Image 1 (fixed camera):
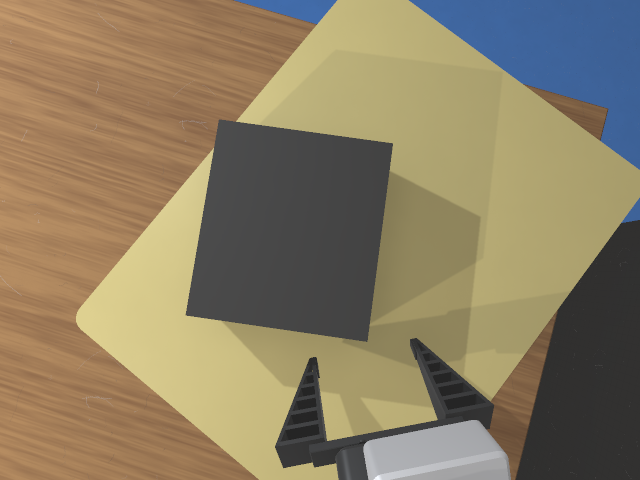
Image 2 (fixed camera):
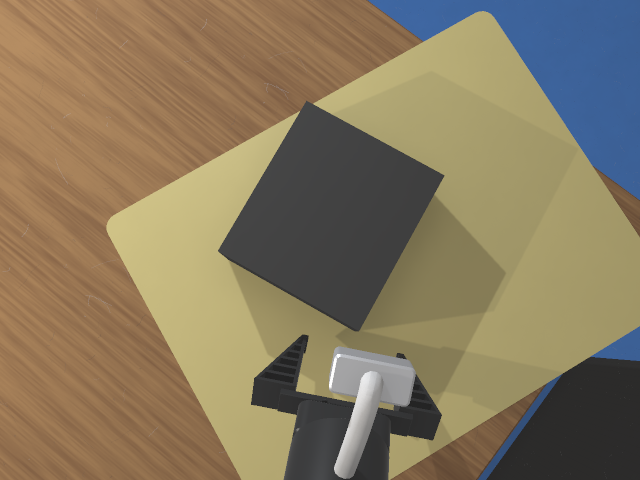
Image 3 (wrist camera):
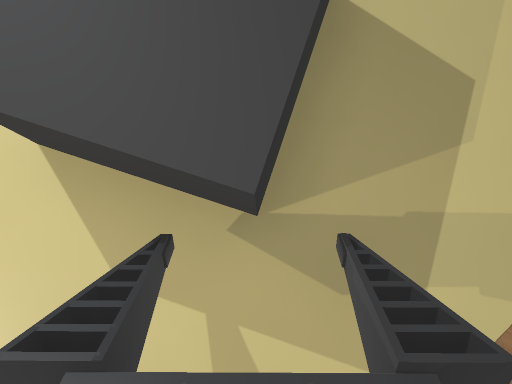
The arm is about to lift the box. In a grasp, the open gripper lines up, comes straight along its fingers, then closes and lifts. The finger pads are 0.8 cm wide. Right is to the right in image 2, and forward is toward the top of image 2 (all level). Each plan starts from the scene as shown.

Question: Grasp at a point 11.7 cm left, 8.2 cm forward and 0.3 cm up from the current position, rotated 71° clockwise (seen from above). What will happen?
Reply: It slips out as the fingers close.

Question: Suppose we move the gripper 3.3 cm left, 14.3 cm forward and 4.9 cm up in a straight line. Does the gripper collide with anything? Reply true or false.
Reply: true

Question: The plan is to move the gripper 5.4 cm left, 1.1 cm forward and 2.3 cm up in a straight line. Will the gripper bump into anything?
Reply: No.

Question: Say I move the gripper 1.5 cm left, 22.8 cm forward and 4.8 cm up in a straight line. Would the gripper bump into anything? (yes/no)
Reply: yes
